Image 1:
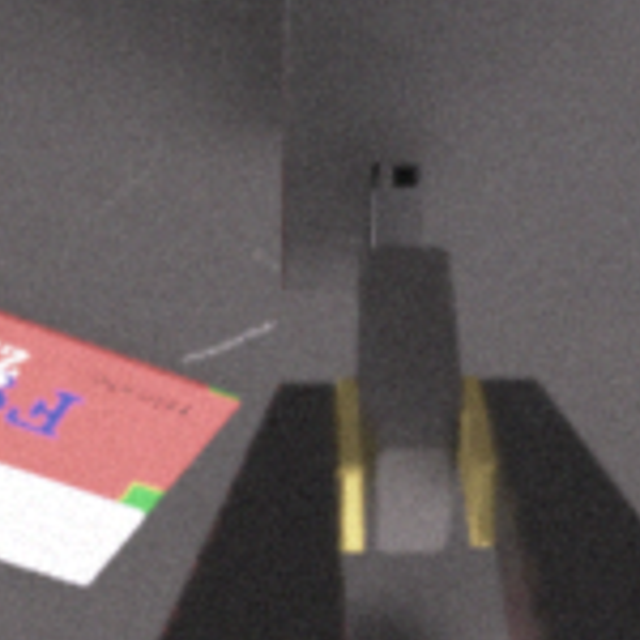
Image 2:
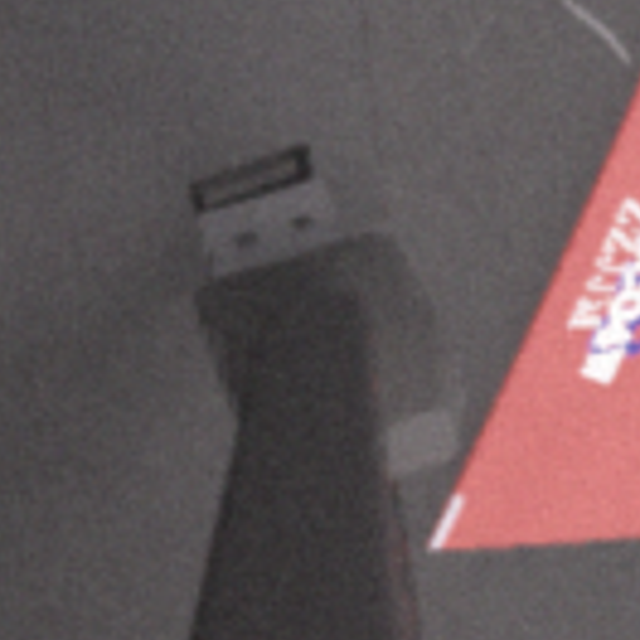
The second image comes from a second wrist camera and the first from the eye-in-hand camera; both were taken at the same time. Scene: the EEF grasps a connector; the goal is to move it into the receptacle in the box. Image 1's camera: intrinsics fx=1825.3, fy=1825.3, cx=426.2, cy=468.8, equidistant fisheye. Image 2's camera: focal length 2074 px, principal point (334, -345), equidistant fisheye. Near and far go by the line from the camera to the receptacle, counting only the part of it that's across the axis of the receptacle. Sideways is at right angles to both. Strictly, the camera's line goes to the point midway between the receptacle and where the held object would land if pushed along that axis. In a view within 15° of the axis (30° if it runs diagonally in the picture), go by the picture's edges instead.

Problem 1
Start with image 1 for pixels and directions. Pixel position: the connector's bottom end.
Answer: (394, 236)
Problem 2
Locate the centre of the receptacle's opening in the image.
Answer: (392, 207)
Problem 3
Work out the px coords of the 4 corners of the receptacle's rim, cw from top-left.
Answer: (371, 162), (420, 164), (413, 250), (366, 248)
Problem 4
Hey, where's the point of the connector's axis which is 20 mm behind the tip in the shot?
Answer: (404, 379)
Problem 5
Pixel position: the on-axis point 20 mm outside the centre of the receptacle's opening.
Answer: (390, 364)
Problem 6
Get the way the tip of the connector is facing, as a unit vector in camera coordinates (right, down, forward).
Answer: [-0.06, -0.72, 0.69]
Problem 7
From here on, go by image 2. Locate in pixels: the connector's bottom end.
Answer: (261, 215)
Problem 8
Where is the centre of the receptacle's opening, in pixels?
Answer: (252, 181)
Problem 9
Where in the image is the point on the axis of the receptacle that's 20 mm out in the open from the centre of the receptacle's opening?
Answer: (345, 303)
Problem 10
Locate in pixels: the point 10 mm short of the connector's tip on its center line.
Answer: (291, 277)
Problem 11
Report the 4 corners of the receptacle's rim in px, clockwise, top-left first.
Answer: (189, 183), (308, 140), (313, 179), (195, 221)
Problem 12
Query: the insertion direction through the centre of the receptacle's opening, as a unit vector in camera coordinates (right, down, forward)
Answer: [-0.43, -0.34, 0.84]
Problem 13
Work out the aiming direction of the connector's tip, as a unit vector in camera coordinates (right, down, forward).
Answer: [-0.29, -0.33, 0.90]
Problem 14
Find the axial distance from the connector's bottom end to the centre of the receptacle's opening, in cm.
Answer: 0.52 cm
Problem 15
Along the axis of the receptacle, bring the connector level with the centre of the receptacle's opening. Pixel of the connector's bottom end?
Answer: (238, 184)
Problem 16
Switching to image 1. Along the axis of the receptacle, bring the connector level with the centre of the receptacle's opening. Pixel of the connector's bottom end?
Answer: (395, 197)
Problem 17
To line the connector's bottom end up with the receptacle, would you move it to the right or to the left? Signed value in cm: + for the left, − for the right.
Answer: 0.02
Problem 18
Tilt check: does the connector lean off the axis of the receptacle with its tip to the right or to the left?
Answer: Left
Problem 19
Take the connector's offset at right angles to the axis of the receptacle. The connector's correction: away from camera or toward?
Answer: Away from the camera.
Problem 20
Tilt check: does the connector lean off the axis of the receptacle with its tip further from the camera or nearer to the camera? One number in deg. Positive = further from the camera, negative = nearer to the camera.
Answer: 8
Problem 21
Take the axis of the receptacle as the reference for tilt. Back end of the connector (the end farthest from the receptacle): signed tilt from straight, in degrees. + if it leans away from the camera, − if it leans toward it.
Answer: -8°
